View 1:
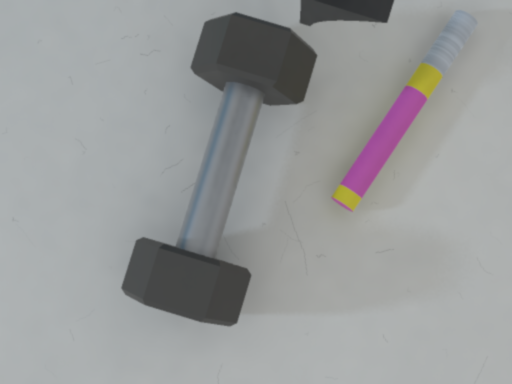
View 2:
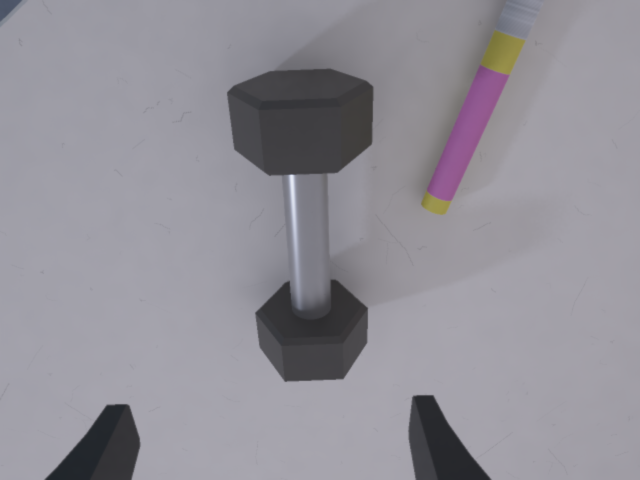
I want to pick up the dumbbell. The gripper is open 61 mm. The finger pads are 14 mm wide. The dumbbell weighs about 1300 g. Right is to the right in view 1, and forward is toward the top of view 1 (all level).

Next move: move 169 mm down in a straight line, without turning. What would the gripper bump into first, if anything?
The dumbbell
